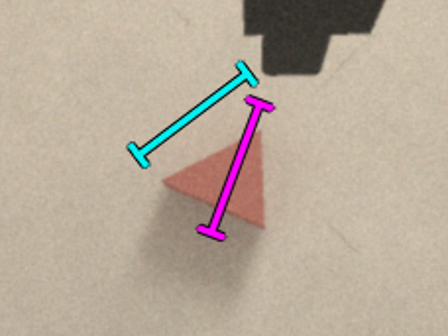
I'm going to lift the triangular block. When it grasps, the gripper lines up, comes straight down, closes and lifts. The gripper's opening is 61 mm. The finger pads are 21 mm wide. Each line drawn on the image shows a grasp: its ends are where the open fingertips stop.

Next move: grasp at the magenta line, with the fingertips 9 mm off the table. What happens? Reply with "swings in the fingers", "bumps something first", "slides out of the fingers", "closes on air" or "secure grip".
secure grip
